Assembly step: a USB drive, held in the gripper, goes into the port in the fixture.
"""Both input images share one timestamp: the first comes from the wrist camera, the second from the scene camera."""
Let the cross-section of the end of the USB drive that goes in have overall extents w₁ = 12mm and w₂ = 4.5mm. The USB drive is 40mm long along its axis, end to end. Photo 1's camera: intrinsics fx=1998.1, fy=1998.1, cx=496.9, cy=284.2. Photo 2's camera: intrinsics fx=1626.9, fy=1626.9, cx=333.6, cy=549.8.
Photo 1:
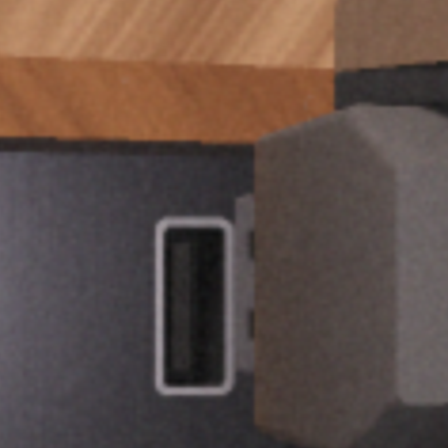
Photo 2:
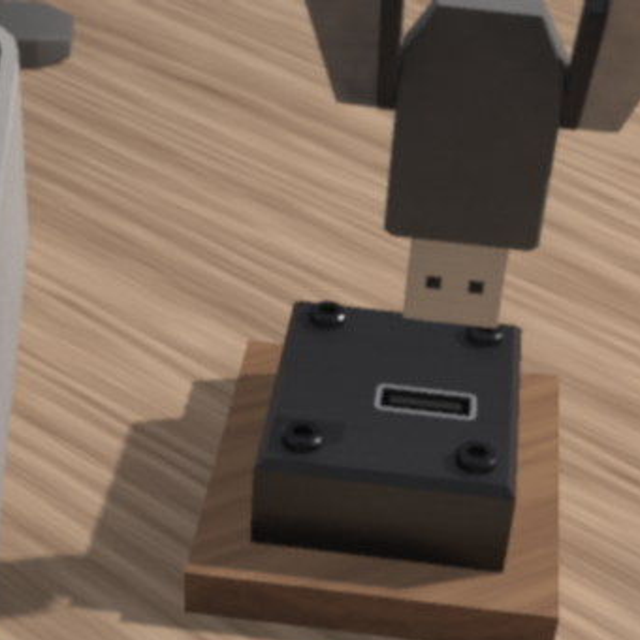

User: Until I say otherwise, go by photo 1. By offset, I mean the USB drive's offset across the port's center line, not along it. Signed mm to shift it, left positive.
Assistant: 2.2 mm
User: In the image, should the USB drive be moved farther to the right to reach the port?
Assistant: No
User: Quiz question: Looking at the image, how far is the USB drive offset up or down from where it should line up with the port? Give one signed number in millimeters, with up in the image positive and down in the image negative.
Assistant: +1.7 mm
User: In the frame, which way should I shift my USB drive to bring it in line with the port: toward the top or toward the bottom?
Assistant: bottom
